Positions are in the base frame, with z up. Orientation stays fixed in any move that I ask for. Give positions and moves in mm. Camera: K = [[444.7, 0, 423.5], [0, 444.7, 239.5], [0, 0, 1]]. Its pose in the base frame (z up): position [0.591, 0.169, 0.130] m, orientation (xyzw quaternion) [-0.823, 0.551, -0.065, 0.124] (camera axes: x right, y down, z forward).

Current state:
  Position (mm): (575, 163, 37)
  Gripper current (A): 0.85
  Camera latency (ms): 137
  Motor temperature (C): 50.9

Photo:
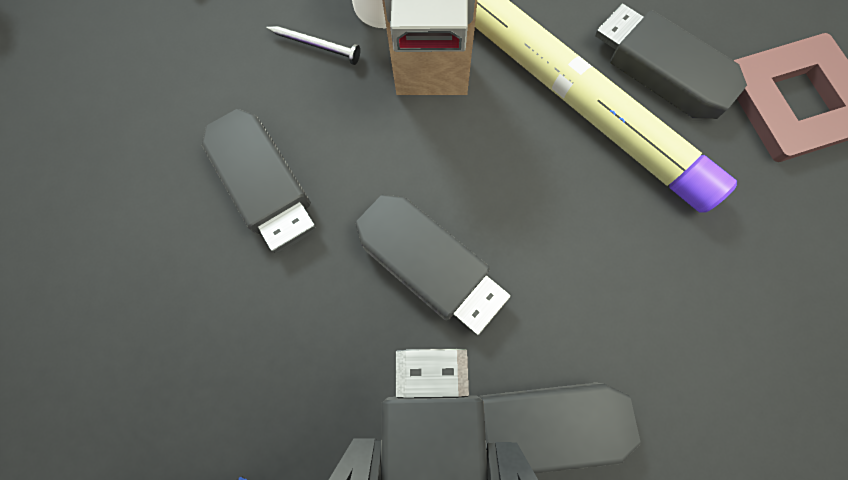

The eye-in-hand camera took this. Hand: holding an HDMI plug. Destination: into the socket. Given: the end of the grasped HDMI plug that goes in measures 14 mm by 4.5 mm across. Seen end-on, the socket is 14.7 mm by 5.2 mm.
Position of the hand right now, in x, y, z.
(575, 163, 37)
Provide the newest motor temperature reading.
50.9 C
